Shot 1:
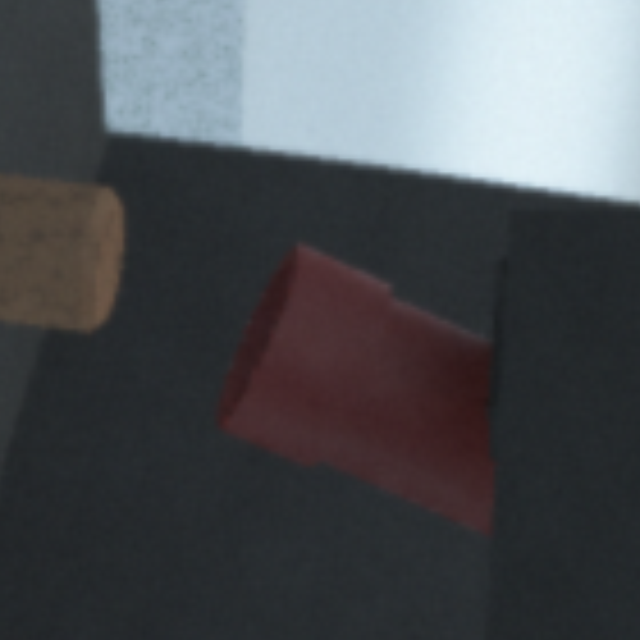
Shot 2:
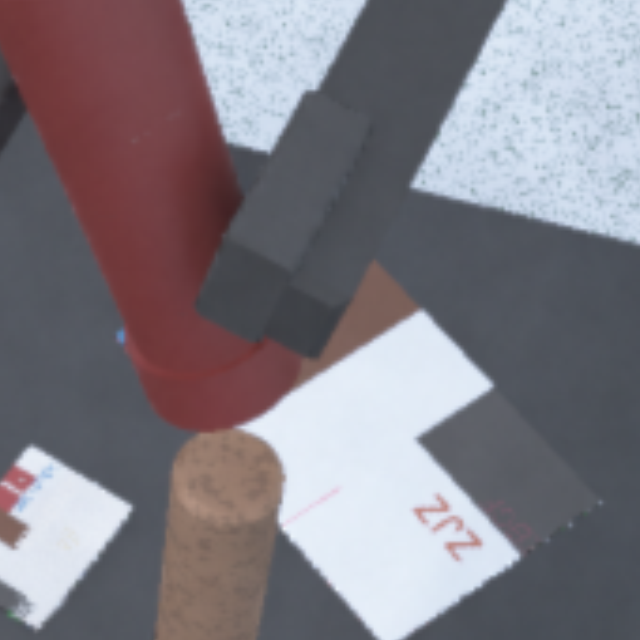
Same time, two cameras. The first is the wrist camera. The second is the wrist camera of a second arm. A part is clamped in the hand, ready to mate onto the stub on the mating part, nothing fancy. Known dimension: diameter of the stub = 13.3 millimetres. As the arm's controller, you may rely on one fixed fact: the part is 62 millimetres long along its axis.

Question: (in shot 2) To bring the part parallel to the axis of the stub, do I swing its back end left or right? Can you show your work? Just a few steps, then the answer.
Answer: Leading end at [223, 371]
50 mm back along its center line: [94, 31]
If it were straight, that would be at [261, 82]
The difference has a component of 174.5 px left
At about 10.56 px/mm, that's 174.5 / 10.56 = 16.5 mm
Its back end leans asin(16.5 / 50) = 19° that way, so its leading end points right
So: Right
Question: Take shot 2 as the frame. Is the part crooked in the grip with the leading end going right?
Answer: Yes
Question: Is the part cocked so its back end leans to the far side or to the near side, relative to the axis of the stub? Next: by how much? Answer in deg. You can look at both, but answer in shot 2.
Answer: Far side, 8 degrees
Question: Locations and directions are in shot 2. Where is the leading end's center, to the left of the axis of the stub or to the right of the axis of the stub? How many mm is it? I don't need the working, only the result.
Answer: Left, 2.2 mm
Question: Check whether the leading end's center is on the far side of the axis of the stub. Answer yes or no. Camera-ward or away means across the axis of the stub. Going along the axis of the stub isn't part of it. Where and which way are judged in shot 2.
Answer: Yes
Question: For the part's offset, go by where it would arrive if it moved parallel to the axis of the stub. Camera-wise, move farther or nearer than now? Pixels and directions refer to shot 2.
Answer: Nearer
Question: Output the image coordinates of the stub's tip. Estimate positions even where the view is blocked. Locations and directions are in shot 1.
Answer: [109, 261]
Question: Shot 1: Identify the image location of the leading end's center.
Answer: [255, 334]
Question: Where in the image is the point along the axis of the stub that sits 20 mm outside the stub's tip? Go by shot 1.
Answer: [324, 289]
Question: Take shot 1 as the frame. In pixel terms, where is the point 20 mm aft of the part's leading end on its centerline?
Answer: [450, 421]
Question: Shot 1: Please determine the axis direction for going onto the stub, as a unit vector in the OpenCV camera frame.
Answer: [-0.98, -0.13, -0.11]
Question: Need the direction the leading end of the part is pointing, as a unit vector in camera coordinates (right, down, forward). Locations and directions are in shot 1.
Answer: [-0.86, -0.39, -0.34]
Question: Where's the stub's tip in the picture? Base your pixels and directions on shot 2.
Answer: [229, 471]
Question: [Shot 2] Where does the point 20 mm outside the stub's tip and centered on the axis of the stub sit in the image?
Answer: [242, 379]
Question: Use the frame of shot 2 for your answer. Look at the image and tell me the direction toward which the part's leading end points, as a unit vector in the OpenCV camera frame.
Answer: [0.28, 0.57, 0.77]
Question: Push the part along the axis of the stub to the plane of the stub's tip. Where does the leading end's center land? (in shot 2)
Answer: [215, 437]
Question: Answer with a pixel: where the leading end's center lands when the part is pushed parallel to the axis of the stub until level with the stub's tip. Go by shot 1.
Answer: [101, 314]
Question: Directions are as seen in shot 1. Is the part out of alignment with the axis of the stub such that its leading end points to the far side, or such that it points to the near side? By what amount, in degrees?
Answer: Near side, 13 degrees
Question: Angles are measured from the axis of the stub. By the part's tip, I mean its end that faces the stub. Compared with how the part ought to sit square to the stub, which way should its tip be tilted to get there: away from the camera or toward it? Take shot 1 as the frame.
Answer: Away from the camera
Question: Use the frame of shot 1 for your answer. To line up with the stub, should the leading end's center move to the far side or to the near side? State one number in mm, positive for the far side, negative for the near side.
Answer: 0.5
